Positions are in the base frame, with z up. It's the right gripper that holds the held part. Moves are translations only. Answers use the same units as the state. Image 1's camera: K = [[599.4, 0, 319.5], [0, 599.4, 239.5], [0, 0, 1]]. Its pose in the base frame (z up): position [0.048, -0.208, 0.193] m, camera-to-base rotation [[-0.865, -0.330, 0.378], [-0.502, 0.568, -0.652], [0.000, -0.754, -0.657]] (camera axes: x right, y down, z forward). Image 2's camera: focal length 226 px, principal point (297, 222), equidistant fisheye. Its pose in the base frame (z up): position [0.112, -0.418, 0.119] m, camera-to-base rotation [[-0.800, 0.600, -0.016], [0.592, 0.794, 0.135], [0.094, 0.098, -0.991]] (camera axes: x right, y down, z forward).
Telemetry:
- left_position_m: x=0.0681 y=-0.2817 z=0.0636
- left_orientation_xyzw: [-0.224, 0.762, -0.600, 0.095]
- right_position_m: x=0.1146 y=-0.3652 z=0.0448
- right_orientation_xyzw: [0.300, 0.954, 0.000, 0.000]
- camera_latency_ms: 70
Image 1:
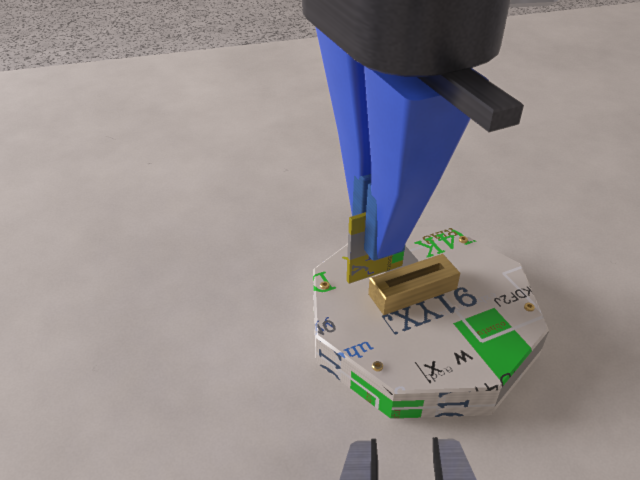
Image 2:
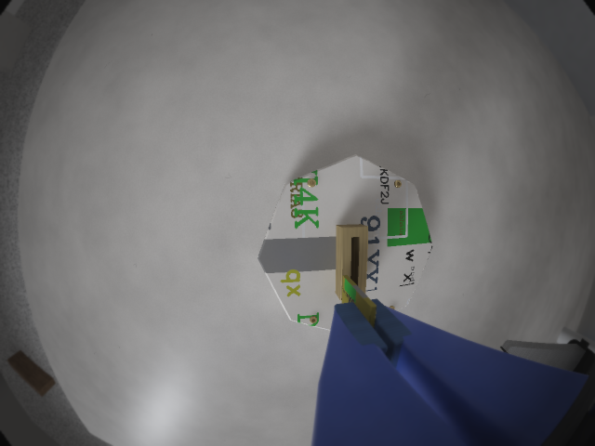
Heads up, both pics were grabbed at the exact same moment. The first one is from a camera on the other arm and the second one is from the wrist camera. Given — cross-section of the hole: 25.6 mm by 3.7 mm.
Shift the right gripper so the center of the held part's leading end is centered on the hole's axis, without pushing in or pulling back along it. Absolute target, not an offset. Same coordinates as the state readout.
x=0.1012 y=-0.3749 z=0.0448
